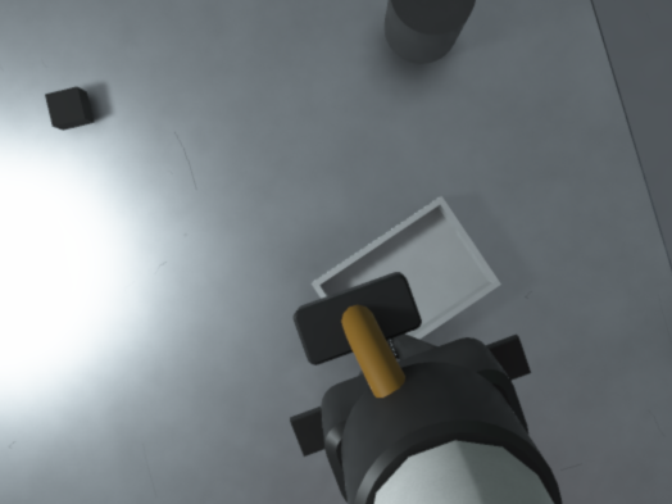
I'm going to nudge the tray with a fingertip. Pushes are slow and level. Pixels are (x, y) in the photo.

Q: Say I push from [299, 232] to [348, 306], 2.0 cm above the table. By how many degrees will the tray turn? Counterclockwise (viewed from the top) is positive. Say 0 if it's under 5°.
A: 23
